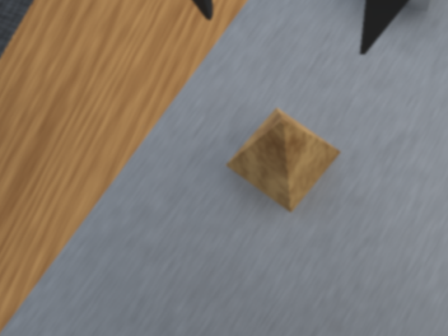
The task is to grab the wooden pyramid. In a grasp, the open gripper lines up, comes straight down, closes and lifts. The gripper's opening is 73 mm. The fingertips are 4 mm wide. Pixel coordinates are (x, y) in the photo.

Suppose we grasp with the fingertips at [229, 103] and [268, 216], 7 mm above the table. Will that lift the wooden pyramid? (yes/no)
no
